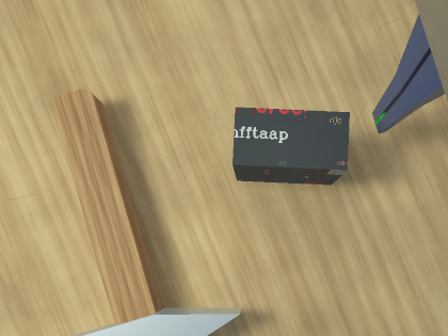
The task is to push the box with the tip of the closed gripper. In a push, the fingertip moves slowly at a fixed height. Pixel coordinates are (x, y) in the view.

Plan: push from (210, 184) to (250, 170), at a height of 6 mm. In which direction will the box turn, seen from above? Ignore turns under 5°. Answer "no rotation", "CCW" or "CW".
no rotation

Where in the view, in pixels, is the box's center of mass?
(287, 149)

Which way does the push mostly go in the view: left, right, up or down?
right
